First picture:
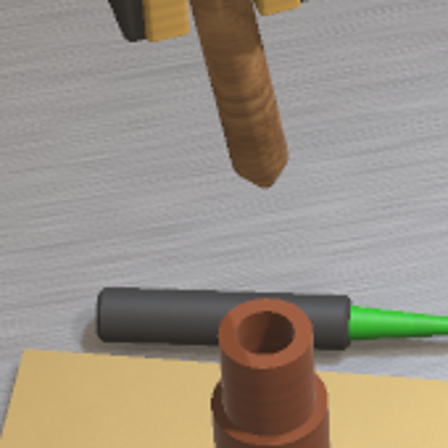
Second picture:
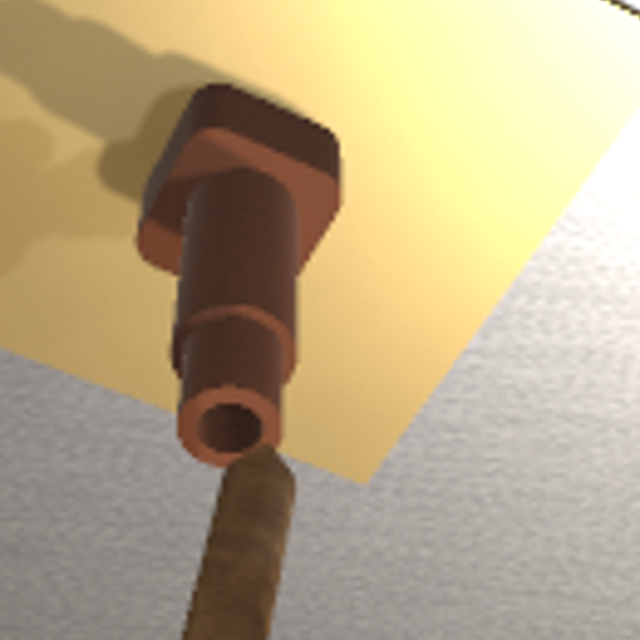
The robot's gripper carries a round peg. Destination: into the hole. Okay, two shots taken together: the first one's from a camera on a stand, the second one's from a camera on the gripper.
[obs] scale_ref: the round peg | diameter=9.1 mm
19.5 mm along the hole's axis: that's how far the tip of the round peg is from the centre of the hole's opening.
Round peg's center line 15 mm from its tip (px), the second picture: (246, 541)
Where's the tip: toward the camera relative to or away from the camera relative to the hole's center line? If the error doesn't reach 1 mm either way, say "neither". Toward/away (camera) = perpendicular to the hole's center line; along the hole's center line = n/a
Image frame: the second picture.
Toward
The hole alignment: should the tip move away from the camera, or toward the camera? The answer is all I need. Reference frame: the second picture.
Away
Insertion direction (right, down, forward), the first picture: [0.04, 0.70, 0.71]
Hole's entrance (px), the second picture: (230, 428)
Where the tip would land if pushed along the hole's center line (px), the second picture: (268, 354)
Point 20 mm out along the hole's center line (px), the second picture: (224, 532)
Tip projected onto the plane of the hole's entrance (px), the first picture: (271, 267)
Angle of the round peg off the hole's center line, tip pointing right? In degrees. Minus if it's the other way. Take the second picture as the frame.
8
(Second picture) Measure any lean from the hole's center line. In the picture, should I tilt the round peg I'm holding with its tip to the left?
Yes
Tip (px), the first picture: (266, 181)
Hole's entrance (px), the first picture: (265, 333)
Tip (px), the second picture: (266, 452)
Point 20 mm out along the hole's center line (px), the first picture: (259, 245)
